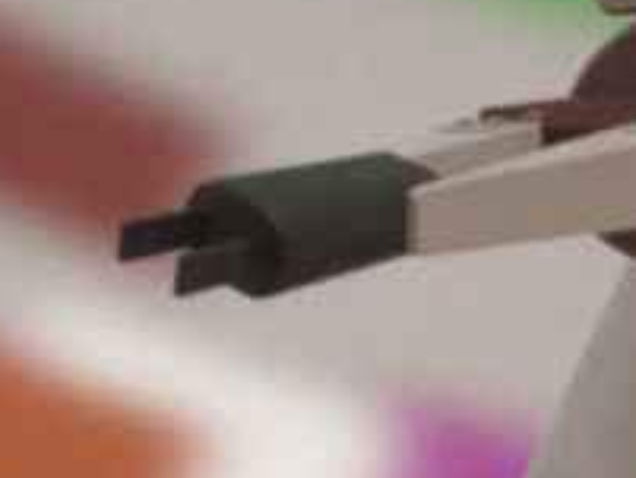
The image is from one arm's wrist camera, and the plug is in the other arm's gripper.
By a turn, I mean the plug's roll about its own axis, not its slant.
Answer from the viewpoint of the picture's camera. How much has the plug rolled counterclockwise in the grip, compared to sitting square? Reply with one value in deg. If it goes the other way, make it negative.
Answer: -18
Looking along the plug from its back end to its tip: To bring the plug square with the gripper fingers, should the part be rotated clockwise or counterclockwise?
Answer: clockwise
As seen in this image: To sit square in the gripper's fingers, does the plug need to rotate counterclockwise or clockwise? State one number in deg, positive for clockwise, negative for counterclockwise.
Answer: -18
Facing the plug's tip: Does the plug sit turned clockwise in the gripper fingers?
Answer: yes
